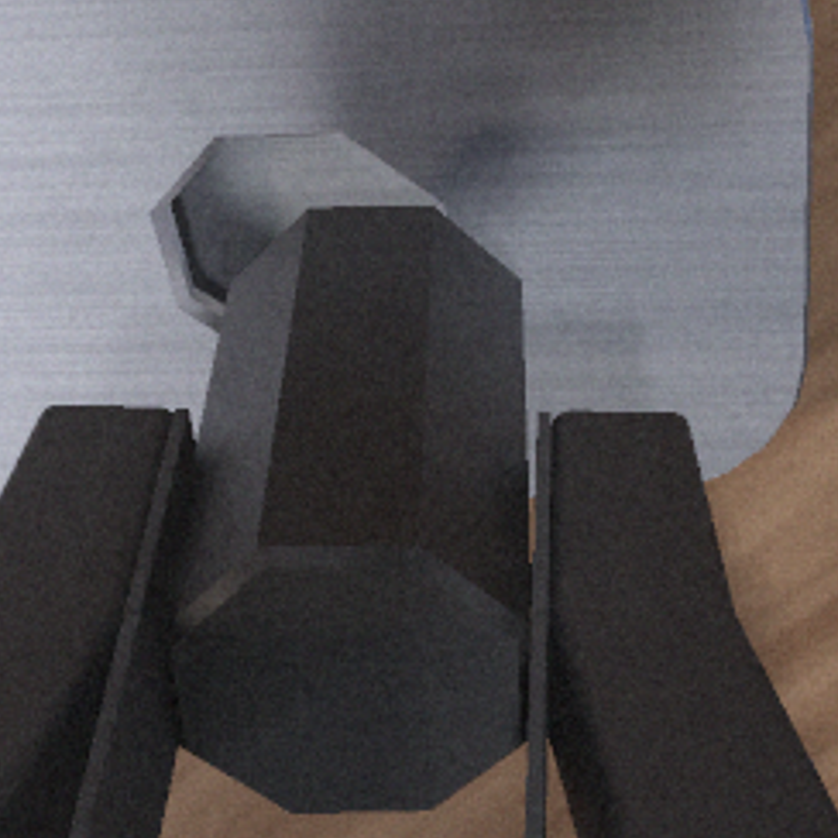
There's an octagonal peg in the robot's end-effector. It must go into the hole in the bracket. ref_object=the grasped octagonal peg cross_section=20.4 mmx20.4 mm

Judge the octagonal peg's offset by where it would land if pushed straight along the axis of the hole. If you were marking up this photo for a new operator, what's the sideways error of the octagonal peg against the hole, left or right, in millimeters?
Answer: Right, 6.4 mm
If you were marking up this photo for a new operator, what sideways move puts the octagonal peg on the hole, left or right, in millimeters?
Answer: Left, 6.4 mm
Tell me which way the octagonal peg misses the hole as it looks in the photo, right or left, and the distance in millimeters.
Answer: Right, 6.4 millimeters
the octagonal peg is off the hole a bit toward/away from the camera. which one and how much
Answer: toward, 5.2 mm
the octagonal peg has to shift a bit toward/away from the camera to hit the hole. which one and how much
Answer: away, 5.2 mm
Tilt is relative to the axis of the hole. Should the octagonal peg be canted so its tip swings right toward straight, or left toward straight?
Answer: Right
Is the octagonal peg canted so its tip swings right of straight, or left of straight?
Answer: Left
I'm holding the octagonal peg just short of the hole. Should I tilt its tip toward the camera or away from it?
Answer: Toward the camera.
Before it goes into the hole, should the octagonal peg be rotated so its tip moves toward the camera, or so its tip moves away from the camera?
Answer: It should be rotated so its tip moves toward the camera.
